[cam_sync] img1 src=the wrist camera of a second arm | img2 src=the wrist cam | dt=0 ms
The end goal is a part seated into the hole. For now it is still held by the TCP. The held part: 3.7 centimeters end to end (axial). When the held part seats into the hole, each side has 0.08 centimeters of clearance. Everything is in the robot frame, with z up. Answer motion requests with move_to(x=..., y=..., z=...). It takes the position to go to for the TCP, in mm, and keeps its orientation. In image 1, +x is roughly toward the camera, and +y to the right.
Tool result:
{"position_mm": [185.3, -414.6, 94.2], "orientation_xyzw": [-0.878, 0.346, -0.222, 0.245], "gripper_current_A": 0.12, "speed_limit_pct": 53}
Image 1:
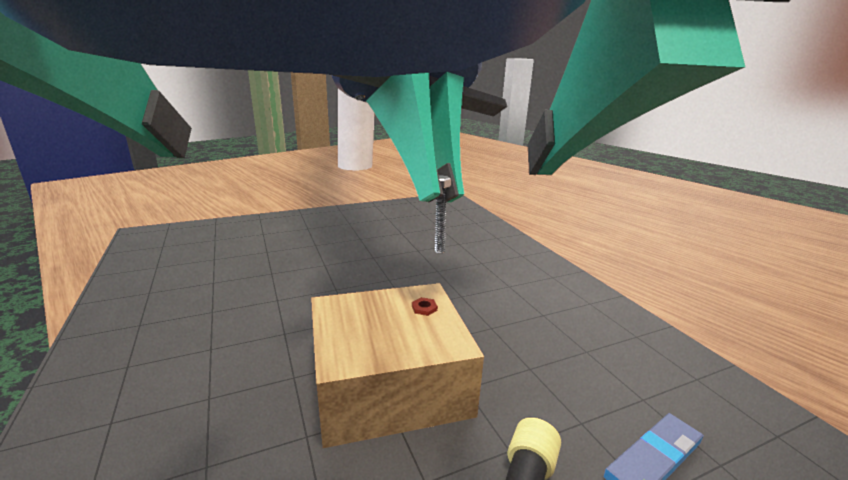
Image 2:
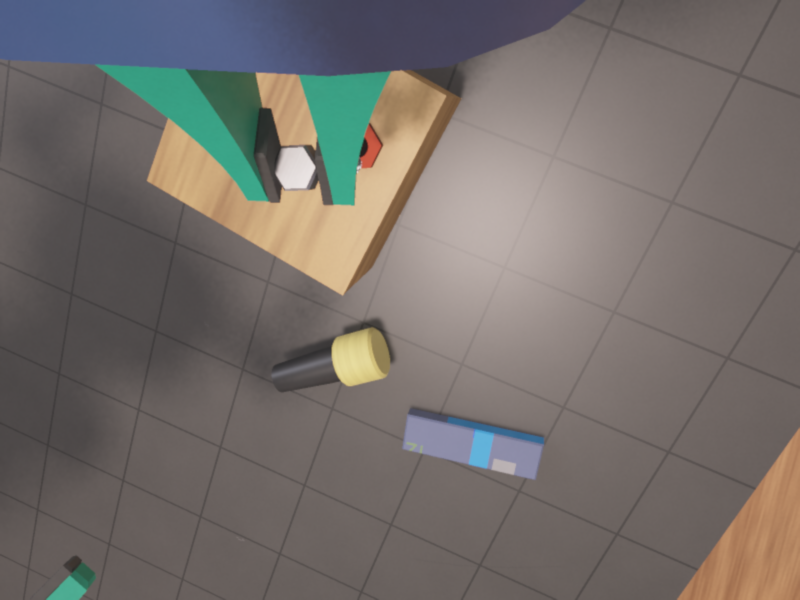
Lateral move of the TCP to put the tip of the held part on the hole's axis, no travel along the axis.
move_to(x=188.5, y=-421.1, z=94.2)

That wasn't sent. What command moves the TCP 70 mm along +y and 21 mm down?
move_to(x=185.3, y=-344.6, z=73.2)
